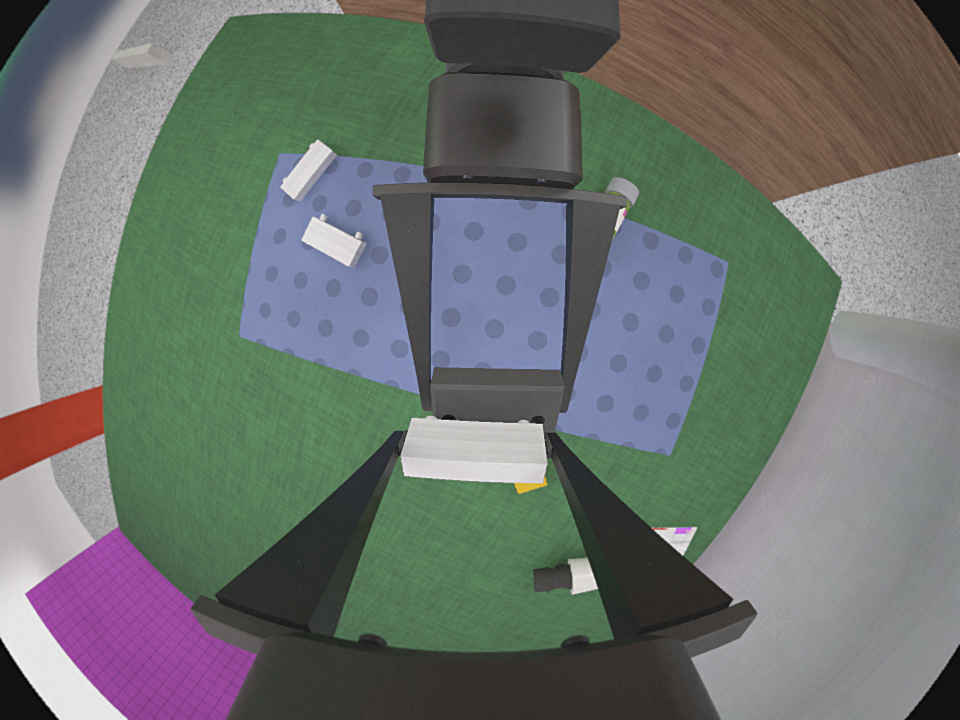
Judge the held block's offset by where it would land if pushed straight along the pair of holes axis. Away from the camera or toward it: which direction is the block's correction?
Away from the camera.
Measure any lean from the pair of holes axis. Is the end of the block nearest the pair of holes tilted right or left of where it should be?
right
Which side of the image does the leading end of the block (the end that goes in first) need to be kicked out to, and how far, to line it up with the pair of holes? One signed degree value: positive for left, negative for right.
3.0°
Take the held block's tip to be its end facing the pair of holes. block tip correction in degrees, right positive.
-3.0
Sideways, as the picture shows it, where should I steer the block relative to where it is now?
Further right
